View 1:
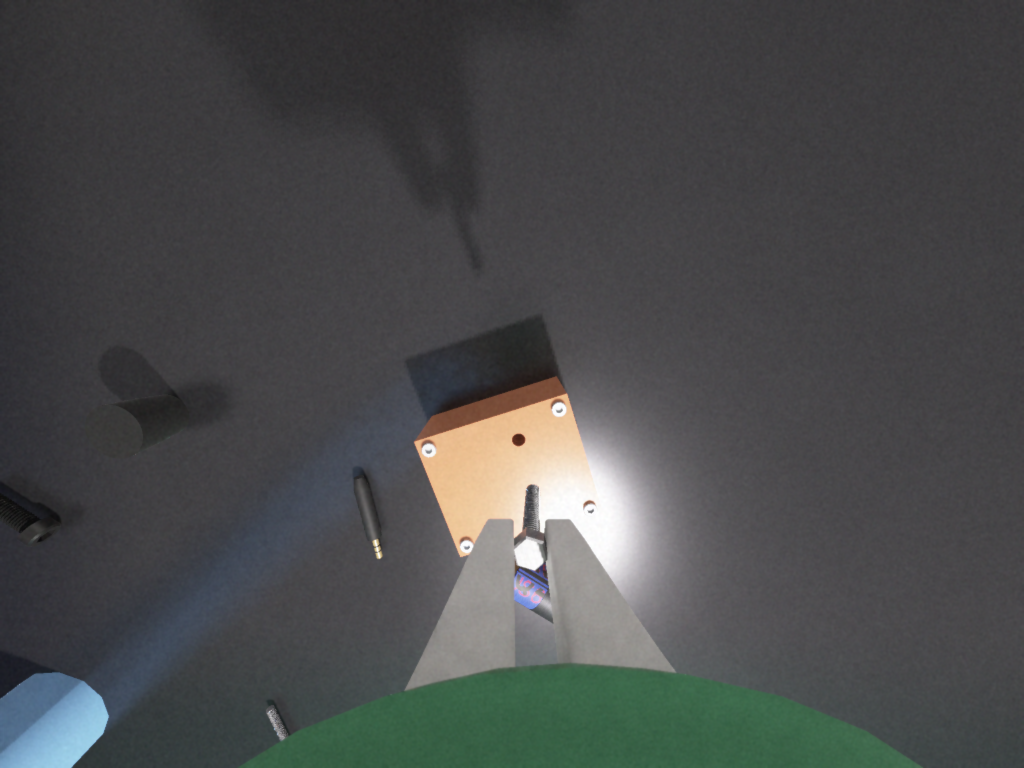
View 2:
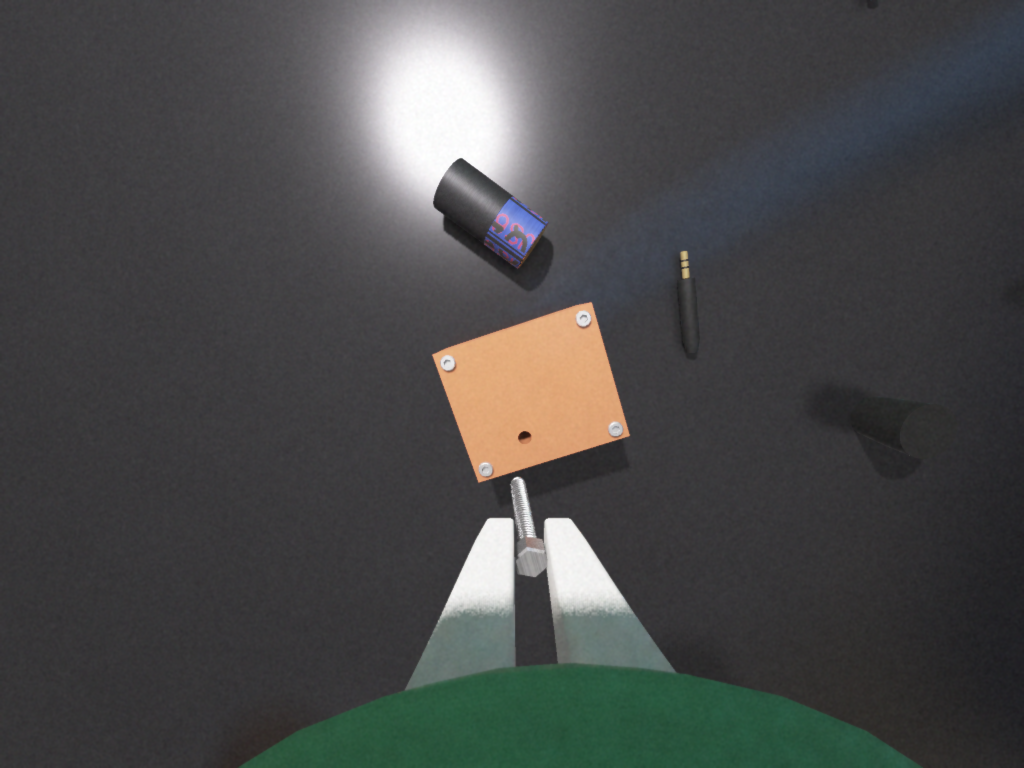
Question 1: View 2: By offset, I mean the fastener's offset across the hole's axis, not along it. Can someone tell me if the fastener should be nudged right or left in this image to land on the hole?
It should be nudged right.
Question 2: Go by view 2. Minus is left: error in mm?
-3.9 mm
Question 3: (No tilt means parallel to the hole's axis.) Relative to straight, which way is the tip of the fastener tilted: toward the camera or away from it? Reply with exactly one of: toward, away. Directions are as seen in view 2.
toward
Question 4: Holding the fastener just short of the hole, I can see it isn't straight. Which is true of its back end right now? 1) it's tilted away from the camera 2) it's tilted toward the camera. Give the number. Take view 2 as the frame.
1
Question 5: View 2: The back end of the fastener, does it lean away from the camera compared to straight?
Yes
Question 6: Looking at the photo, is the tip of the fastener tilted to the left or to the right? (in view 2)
To the left.
